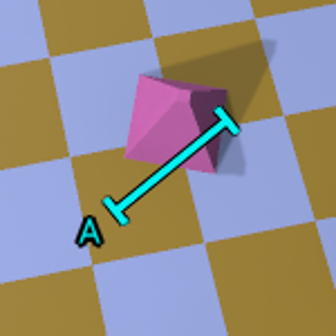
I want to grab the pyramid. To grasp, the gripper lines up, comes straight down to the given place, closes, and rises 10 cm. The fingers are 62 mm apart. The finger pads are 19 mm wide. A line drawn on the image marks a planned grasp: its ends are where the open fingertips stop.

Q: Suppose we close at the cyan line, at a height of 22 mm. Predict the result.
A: A finger catches its edge, and pushes it aside.
